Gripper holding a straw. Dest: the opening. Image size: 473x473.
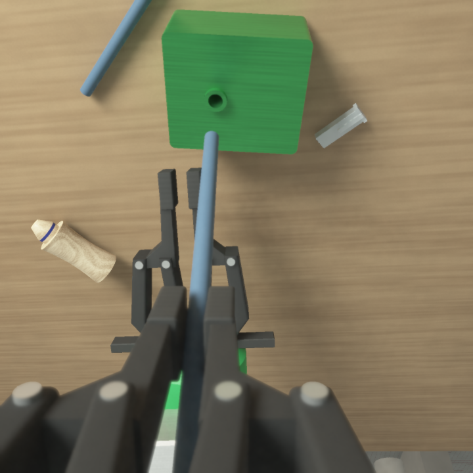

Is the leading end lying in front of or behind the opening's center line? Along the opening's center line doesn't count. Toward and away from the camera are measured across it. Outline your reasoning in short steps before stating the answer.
Leading end at (211, 137), opening at (215, 101)
Gap along the axis ≈ 24.7 mm
Pushed straight in, it lands at (215, 111)
Its miss has a component of 10.1 px away from the viewer
Scale that way ≈ 1.93 px/mm
Offset = 10.1 / 1.93 = 5.2 mm
Answer: Behind
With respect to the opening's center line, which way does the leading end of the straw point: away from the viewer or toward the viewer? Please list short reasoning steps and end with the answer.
If it were straight, the straw would be seen about 30° from end-on
It's seen about 33° from end-on
Its rear end leans 33 - 30 = 3° away from the viewer, so its leading end points toward the viewer
Answer: Toward
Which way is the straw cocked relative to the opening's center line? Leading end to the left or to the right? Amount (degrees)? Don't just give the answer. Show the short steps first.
Leading end at (211, 137)
50 mm back along its center line: (206, 214)
If it were straight, that would be at (200, 208)
The difference has a component of 6.4 px to the right
At about 2.78 px/mm, that's 6.4 / 2.78 = 2.3 mm
Its rear end leans asin(2.3 / 50) = 3° that way, so its leading end points to the left
Answer: Left, 3°
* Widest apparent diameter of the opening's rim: 15 px
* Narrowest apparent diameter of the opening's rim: 14 px
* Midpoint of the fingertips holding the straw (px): (198, 314)
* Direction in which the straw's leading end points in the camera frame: [0.00, -0.72, 0.70]
